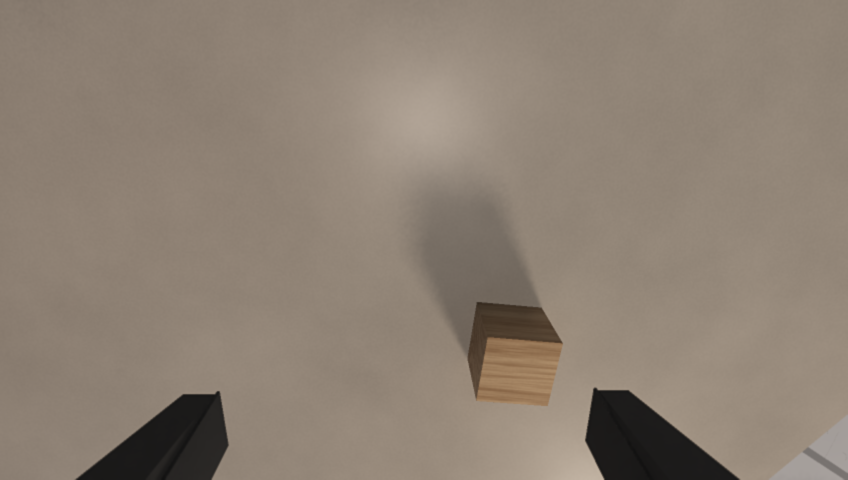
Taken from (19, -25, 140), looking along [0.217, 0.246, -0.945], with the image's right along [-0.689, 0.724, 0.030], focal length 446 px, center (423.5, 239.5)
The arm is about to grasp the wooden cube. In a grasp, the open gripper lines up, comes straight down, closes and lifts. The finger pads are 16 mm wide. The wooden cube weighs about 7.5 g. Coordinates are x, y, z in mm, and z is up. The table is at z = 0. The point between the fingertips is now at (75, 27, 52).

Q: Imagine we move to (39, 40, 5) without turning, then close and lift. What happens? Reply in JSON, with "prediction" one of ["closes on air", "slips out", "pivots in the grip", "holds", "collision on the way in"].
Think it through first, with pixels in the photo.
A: Open fingertips: (378, 272) and (642, 272)
Their height above the table: 5 mm
Way in: clear.
Between the pads: nothing. They close 5 mm to the side of it.
Answer: {"prediction": "closes on air"}

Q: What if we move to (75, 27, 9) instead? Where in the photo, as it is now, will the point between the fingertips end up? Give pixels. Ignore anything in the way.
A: (409, 327)
